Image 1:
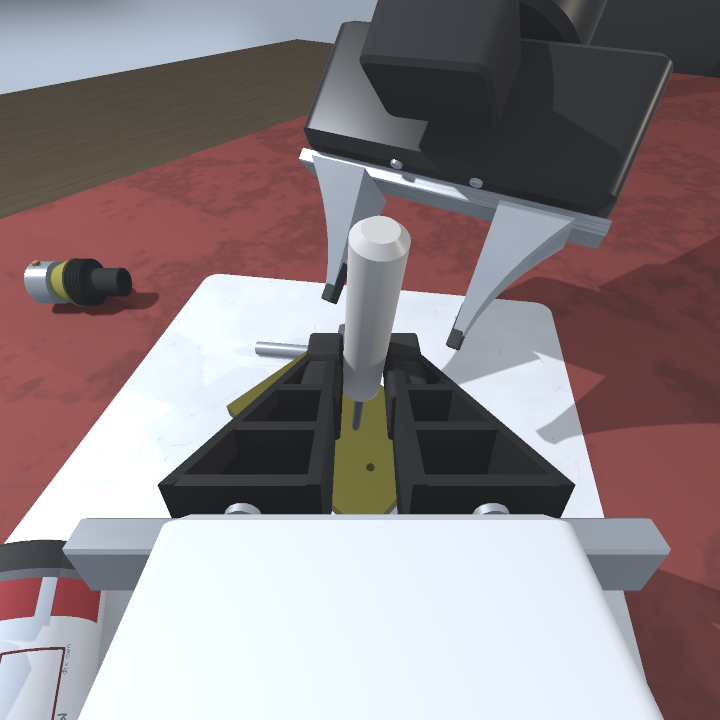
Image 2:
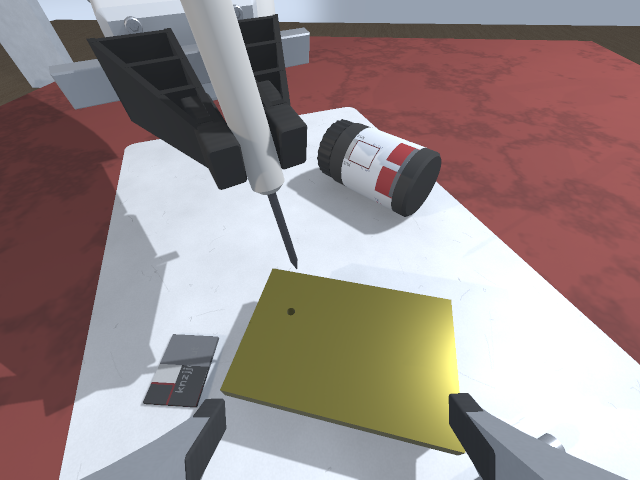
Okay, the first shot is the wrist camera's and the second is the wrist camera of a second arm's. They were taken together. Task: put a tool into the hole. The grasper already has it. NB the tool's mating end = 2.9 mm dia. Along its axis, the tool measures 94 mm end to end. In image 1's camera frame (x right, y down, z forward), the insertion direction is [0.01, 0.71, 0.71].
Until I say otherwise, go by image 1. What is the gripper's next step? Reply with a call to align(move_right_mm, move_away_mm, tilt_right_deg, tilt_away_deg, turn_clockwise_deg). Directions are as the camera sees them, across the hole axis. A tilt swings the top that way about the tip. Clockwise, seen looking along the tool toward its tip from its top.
align(5.9, 0.8, -4, 14, 0)
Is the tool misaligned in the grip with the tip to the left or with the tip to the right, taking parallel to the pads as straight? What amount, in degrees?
3° left
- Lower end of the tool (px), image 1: (355, 430)
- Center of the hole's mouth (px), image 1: (370, 467)
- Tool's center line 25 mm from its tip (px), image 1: (358, 401)
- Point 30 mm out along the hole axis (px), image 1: (371, 424)
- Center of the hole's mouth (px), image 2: (291, 311)
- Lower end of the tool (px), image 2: (296, 268)
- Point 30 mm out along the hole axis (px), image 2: (283, 272)
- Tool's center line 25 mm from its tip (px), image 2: (278, 215)
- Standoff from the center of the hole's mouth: 27 mm
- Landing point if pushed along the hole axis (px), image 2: (301, 304)
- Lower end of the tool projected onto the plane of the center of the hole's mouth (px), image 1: (356, 468)
